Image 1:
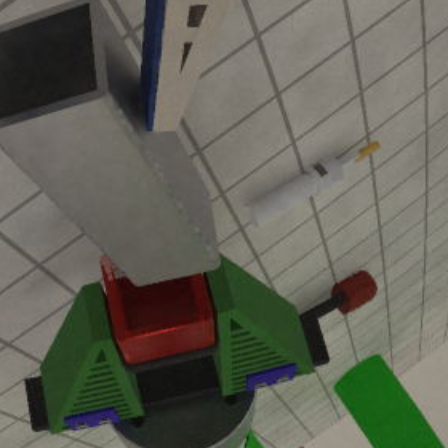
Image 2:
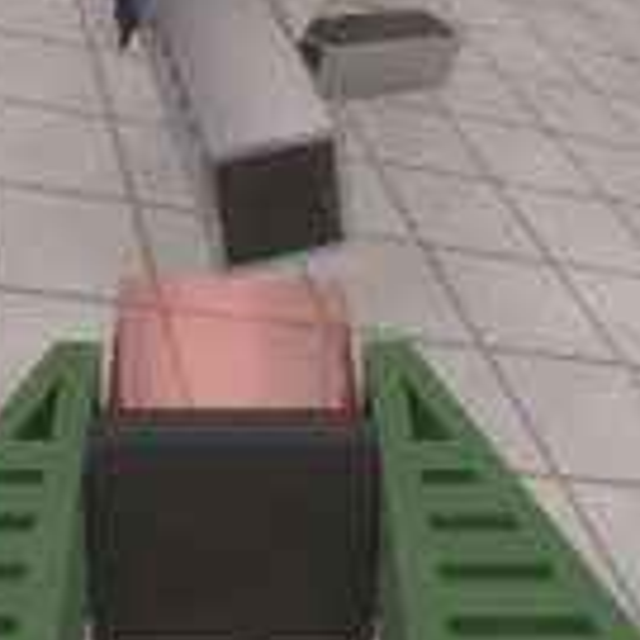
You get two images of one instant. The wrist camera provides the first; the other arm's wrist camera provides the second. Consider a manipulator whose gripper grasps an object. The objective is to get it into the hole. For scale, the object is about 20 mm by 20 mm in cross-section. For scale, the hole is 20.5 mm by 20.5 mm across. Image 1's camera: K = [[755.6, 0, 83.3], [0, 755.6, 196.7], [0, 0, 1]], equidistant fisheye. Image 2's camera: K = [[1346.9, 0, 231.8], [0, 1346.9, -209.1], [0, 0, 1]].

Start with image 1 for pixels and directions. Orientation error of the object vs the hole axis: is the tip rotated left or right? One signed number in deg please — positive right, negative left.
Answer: 12

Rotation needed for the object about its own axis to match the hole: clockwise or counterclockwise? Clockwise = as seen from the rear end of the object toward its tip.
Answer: counterclockwise

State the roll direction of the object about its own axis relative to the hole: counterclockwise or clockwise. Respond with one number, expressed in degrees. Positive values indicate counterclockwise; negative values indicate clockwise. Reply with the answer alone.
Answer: -6

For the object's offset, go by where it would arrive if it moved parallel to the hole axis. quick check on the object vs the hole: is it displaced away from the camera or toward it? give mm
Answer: toward the camera, 1.3 mm

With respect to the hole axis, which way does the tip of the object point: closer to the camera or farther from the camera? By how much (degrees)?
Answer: 0°

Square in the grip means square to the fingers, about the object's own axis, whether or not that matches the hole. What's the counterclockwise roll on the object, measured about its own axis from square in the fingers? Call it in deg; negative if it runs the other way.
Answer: 0
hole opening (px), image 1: [154, 285]
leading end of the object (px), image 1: [171, 236]
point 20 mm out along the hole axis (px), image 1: [146, 253]
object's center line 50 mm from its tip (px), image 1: [87, 122]
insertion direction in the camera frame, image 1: [0.18, 0.48, 0.86]
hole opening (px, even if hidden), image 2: [232, 366]
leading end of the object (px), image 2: [279, 204]
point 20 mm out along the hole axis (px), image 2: [232, 255]
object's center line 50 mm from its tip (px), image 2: [206, 31]
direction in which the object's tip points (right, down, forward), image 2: [0.21, 0.30, -0.93]
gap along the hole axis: 28.8 mm
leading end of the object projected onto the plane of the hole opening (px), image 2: [287, 356]
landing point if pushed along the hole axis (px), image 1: [180, 285]

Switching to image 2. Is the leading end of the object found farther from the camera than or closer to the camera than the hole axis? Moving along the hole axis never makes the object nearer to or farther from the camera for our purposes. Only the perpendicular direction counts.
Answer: closer

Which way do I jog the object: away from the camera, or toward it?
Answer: away
